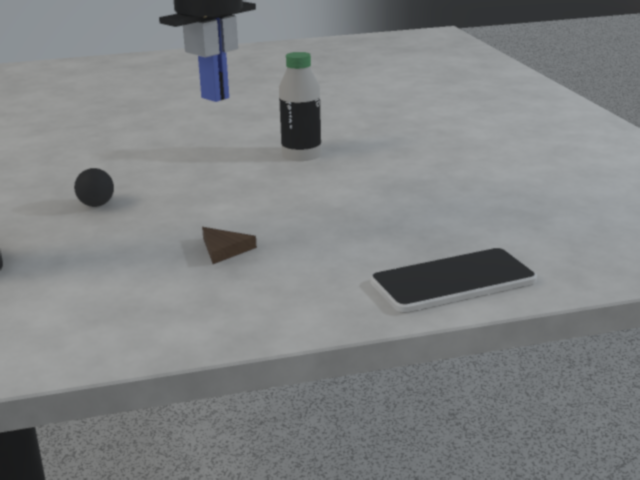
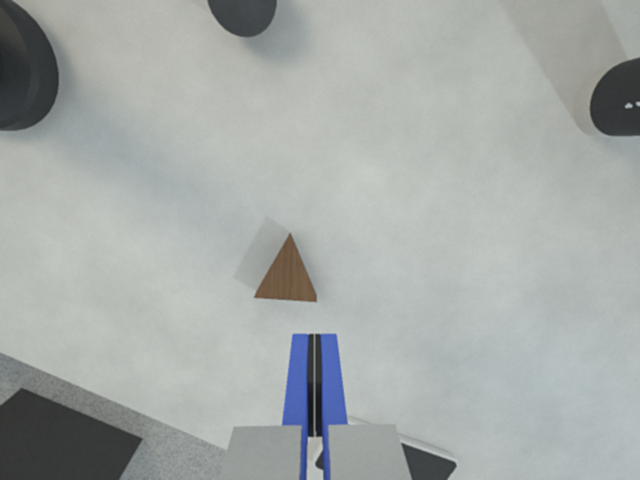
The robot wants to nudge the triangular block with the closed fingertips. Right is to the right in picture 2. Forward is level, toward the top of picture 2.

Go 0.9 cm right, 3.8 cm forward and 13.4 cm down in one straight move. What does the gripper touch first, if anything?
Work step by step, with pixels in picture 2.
Path of the gripper's tip: (314, 357) to (325, 203)
Height above the table: 14.5 cm to 1.2 cm
Nothing is in the way.
Answer: Nothing
